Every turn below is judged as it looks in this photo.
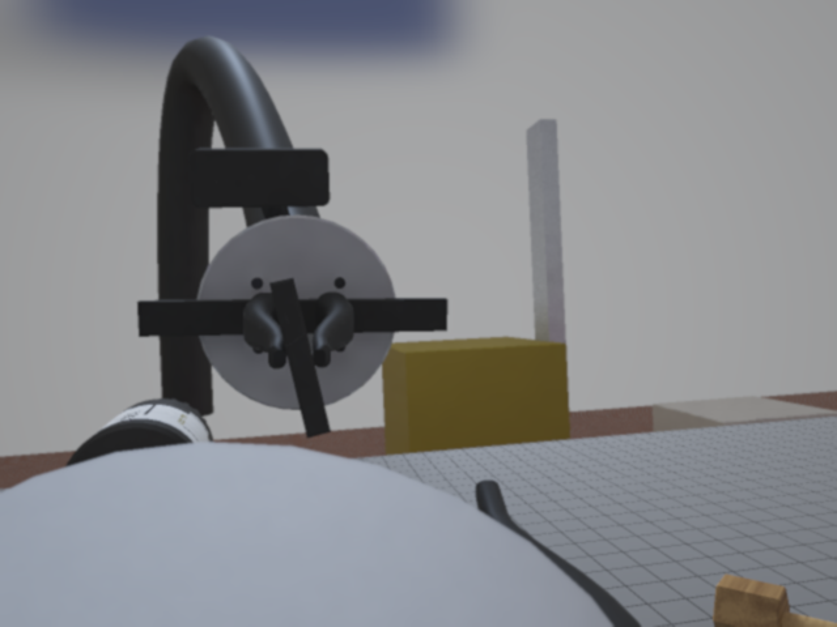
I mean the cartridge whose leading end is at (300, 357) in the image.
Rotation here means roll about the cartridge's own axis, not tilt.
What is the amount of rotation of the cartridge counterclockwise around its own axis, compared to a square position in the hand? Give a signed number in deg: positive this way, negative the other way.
+13
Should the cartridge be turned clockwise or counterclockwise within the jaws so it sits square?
Clockwise
